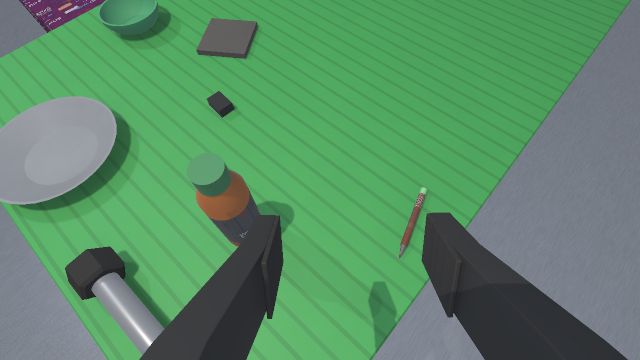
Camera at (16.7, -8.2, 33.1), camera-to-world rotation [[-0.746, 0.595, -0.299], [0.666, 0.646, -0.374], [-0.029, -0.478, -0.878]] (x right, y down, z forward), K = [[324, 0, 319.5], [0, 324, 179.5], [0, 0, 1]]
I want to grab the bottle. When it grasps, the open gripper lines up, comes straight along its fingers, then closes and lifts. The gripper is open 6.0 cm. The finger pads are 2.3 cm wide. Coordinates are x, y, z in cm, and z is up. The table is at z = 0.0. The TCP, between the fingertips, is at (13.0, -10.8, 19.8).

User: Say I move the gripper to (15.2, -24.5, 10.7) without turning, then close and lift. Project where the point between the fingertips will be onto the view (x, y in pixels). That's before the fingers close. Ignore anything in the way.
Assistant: (207, 171)

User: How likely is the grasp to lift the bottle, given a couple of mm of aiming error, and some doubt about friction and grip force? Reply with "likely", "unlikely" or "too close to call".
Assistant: likely

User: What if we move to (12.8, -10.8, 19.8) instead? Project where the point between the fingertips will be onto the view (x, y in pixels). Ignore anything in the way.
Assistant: (357, 234)
